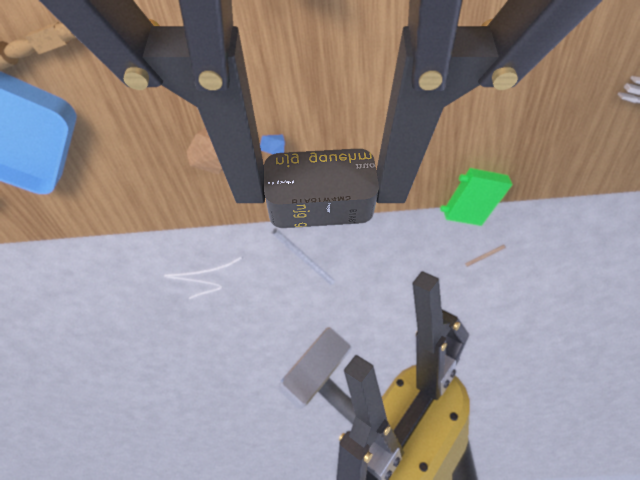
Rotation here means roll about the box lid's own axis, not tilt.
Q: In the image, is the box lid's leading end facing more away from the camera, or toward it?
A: away
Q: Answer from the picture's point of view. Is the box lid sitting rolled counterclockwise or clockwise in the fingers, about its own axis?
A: counterclockwise
